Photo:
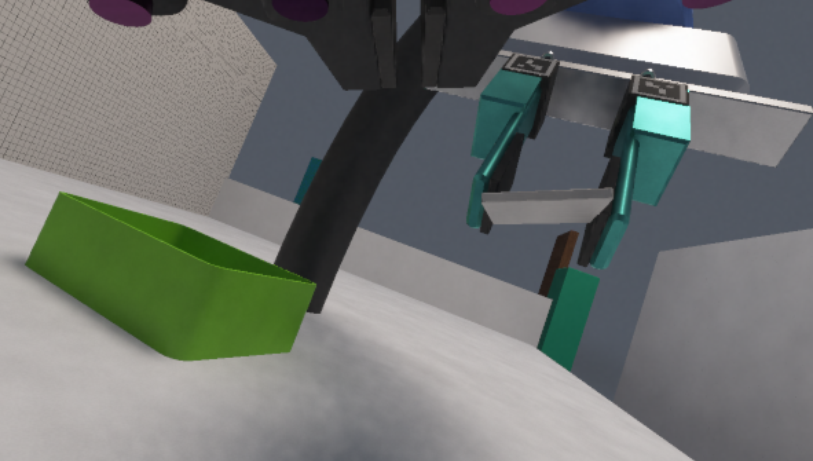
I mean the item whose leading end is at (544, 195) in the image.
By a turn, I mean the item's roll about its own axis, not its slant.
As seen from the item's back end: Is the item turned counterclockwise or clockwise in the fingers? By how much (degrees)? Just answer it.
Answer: Clockwise, 20 deg
